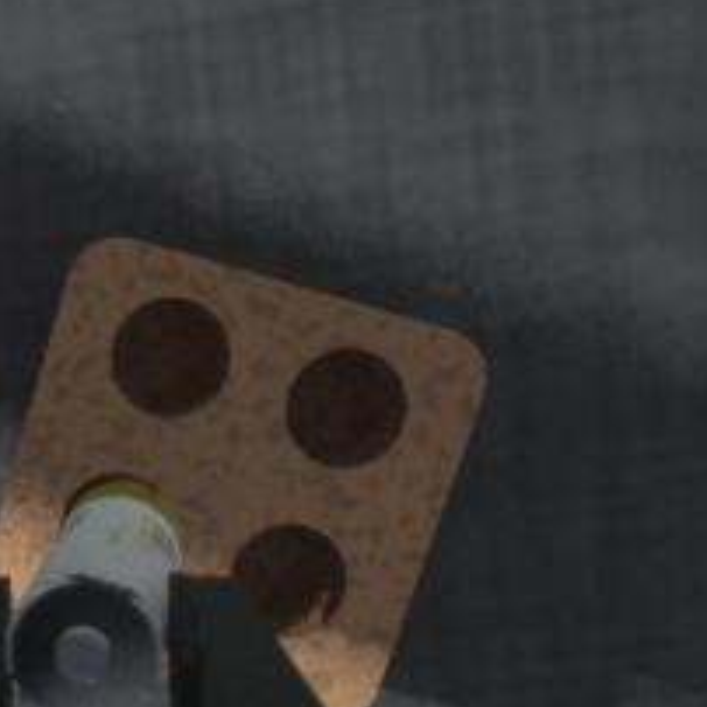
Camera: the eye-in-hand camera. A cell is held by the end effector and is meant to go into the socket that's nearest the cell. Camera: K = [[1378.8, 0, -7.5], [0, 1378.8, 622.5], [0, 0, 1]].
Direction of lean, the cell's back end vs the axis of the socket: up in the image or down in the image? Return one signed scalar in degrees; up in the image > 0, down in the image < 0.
-4
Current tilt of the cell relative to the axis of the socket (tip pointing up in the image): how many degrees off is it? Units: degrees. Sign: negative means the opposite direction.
4
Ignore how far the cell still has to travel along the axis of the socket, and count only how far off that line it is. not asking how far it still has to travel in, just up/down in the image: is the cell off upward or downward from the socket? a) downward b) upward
b
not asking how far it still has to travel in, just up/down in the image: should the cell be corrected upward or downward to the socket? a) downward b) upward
a
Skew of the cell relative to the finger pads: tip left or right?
right
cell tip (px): (123, 539)
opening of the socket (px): (117, 531)
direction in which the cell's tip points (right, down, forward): [0.16, -0.27, 0.95]
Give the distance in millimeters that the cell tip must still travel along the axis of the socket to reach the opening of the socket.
Unclear when looking along the axis: about 12 to 41 mm. A look from the side would settle it.
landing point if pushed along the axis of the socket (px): (123, 518)
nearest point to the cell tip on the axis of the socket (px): (116, 553)
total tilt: 6 degrees
